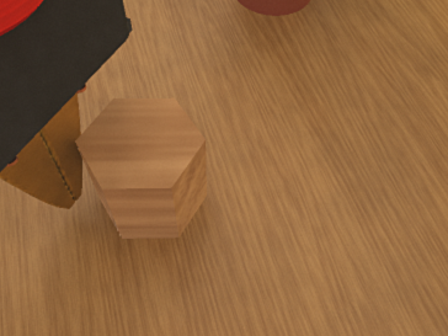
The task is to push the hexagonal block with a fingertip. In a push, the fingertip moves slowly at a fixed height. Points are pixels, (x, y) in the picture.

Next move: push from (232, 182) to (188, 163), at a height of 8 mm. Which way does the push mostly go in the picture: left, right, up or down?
left

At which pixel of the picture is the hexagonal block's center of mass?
(147, 170)

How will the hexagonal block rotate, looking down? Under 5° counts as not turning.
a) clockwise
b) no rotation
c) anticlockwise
c
